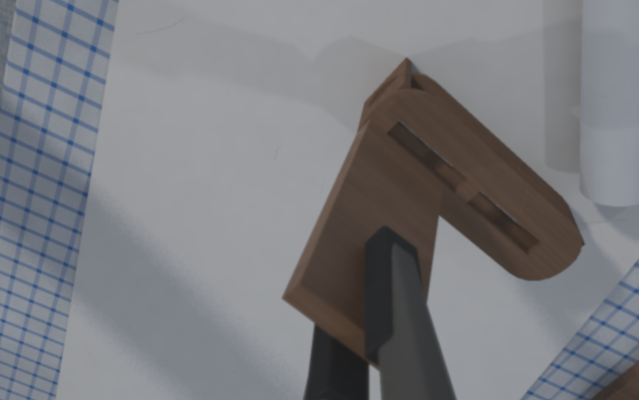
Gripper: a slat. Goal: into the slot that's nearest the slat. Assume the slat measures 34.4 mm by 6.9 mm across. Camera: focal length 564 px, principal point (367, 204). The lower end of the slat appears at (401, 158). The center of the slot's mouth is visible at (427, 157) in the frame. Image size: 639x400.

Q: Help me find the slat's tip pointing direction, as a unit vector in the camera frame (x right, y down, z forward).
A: [0.18, -0.53, 0.83]

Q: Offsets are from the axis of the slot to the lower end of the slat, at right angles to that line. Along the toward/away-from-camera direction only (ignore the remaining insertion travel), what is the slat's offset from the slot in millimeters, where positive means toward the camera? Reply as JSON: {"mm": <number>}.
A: {"mm": 5.4}

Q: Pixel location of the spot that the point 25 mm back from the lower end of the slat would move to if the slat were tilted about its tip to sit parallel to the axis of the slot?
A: (398, 194)

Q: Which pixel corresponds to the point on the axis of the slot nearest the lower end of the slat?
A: (428, 172)

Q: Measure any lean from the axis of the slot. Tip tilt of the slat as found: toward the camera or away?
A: As found, the tip is tilted 2° toward the camera.

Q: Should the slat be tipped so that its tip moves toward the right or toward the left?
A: Its tip should move toward the left.

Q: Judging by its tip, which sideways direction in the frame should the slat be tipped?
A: Left

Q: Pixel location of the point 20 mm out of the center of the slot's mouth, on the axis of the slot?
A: (428, 183)

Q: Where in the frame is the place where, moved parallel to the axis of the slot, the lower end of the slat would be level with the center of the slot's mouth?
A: (402, 143)

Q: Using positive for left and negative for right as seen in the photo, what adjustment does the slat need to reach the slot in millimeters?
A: -9.5 mm

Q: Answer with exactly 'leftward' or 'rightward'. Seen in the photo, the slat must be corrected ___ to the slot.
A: rightward
